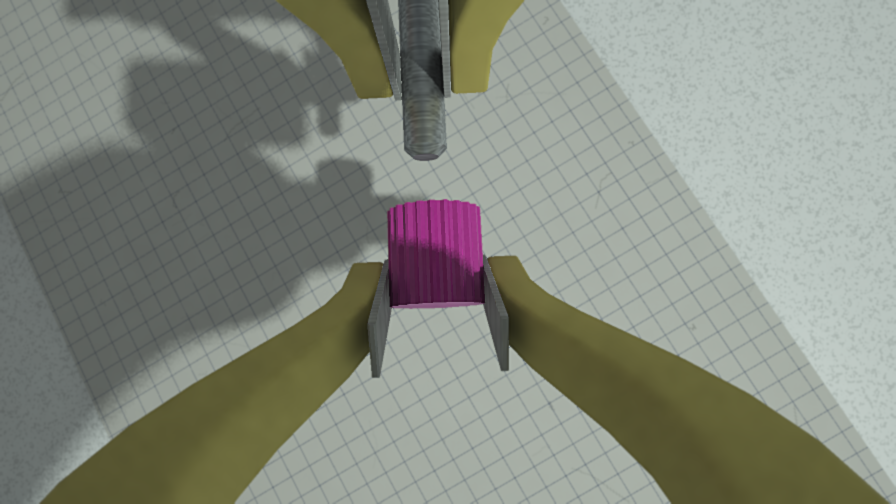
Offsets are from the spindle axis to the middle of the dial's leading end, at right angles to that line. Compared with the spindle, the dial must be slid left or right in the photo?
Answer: Left
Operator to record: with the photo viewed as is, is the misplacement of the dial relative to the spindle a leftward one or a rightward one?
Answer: Rightward
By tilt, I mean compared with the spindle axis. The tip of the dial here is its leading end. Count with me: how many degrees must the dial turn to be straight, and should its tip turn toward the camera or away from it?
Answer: 3 degrees, toward the camera.
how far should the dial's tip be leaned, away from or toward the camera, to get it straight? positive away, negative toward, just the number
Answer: -3°
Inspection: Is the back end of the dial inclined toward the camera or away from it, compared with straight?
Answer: The back end is inclined 3° toward the camera.
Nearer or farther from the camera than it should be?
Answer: farther
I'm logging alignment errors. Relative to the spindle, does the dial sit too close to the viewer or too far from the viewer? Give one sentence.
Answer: It sits too far from the viewer.
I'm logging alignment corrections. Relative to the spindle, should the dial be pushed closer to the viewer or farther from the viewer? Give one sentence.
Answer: It should be pushed closer to the viewer.
